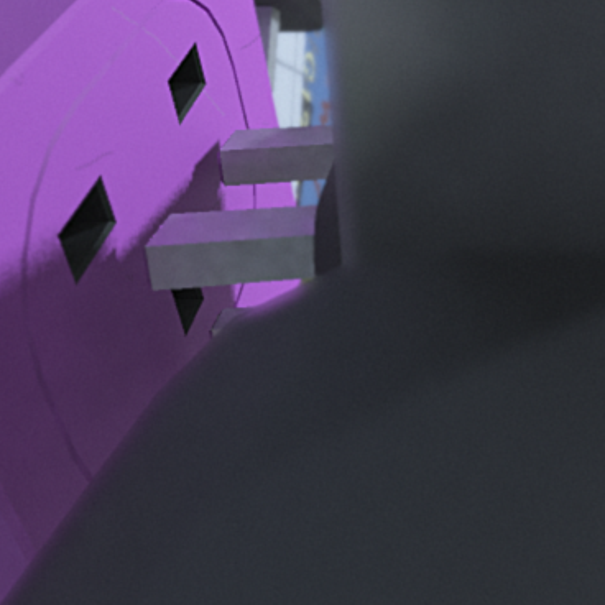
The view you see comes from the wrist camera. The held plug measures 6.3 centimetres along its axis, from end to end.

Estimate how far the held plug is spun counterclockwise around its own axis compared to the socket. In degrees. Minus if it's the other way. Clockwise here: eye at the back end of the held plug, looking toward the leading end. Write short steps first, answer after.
Across its leading end, its midline runs from (191, 180) to (223, 389)
Matched to the socket, that would run from (182, 197) to (230, 368)
So it's rolled about 16° clockwise
Final answer: -16

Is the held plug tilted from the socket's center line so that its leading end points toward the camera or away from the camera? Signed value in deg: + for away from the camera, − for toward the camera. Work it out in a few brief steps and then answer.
Leading end at (207, 287)
10 mm back along its center line: (311, 280)
If it were straight, that would be at (308, 287)
The difference has a component of 2.4 px away from the camera
At about 3.01 px/mm, that's 2.4 / 3.01 = 0.8 mm
Its back end leans asin(0.8 / 10) = 5° that way, so its leading end points toward the camera
Final answer: -5

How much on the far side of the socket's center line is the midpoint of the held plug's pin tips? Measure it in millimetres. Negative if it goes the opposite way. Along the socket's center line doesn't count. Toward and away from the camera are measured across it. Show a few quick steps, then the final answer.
Leading end at (207, 287), socket at (167, 227)
Gap along the axis ≈ 2.8 mm
Pushed straight in, it lands at (179, 287)
Its miss has a component of 17.6 px away from the camera
Scale that way ≈ 4.45 px/mm
Offset = 17.6 / 4.45 = 4.0 mm
Final answer: 4.0

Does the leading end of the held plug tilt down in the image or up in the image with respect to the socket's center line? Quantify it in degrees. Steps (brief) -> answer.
Leading end at (207, 287)
10 mm back along its center line: (311, 280)
If it were straight, that would be at (308, 287)
The difference has a component of 7.4 px up in the image
At about 10.33 px/mm, that's 7.4 / 10.33 = 0.7 mm
Its back end leans asin(0.7 / 10) = 4° that way, so its leading end points down in the image
Final answer: 4 deg down
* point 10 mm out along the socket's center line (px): (271, 227)
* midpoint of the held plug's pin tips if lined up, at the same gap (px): (196, 227)
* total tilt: 6 deg
